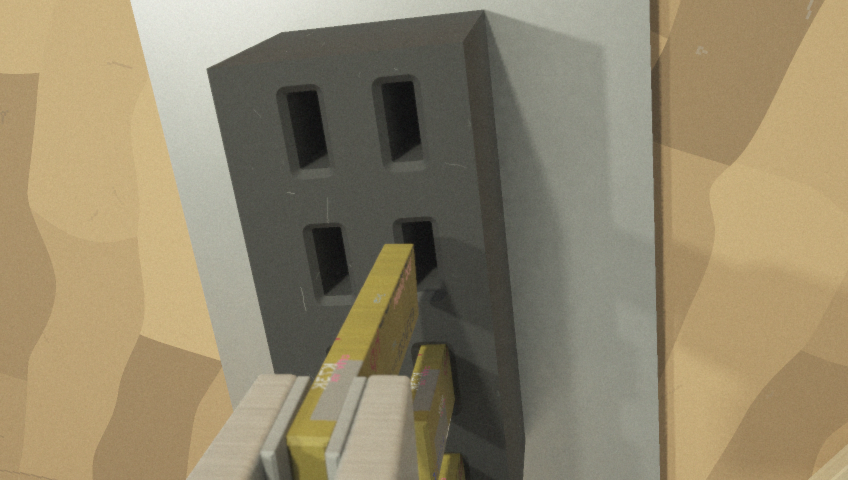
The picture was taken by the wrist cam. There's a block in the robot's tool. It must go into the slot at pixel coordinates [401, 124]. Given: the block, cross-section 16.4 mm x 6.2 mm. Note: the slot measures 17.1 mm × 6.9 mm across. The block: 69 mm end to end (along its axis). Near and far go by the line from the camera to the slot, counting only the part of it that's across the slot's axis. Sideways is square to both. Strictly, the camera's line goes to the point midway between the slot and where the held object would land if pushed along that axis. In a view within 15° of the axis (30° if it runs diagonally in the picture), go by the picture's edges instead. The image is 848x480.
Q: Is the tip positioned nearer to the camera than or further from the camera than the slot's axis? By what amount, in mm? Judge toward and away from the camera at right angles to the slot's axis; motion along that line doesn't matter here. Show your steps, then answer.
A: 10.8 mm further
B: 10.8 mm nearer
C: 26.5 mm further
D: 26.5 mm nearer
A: Tip at [402, 278], slot at [401, 124]
Gap along the axis ≈ 10.6 mm
Pushed straight in, it lands at [410, 258]
Its miss has a component of 114.2 px further from the camera
Scale that way ≈ 4.31 px/mm
Offset = 114.2 / 4.31 = 26.5 mm
Answer: C
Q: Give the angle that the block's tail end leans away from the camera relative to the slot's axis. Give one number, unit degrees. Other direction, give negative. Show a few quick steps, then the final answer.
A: If it were straight, the block would be seen about 27° from end-on
It's seen about 27° from end-on
Its tail end leans 27 - 27 = 0°
Answer: 0
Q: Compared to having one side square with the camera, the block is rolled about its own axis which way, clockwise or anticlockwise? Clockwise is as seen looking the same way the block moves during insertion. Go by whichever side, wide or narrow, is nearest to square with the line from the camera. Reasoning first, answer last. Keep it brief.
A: Across its tip, its midline runs from [389, 278] to [414, 278]
Square to the camera, that would run from [390, 273] to [414, 283]
So it's rolled about 25° anticlockwise
Answer: Anticlockwise
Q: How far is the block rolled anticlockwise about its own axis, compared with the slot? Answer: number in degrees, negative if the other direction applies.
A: -3
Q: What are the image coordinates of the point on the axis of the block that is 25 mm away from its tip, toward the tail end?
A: [378, 335]
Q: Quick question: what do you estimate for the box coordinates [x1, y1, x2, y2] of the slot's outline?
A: [379, 82, 422, 165]
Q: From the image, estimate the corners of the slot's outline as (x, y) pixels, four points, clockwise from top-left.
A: [379, 85], [411, 82], [422, 162], [390, 165]
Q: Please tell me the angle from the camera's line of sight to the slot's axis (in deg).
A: 18
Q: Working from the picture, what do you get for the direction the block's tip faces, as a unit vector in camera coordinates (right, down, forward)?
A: [0.15, -0.37, 0.92]
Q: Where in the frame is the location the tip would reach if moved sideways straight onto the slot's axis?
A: [391, 138]
